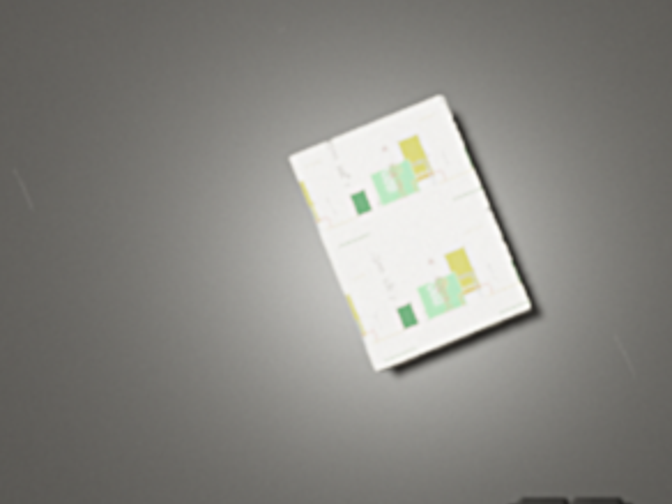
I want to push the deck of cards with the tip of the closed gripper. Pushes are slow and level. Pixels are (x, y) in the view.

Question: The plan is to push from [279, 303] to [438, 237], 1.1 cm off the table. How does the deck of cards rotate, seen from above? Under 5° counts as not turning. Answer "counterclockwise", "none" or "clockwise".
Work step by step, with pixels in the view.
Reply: In the view, it goes mostly right.
The center of mass is at [414, 235].
The push's line passes below the center of mass.
Pushing right, below the center of mass, turns it counterclockwise.
Answer: counterclockwise
